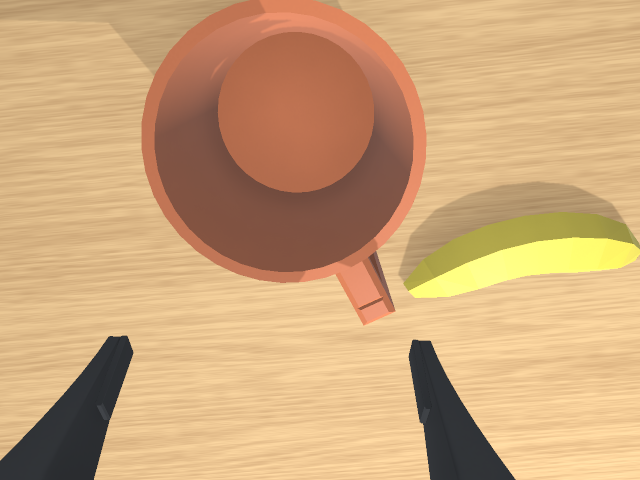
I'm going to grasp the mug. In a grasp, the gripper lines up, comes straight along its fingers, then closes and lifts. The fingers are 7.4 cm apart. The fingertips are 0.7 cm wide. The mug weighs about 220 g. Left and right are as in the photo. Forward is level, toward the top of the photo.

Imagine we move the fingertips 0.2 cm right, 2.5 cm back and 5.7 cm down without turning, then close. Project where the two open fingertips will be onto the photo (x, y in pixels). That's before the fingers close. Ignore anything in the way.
(196, 318) and (384, 321)

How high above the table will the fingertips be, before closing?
5.8 cm

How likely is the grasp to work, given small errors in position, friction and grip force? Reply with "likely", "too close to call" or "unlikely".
unlikely
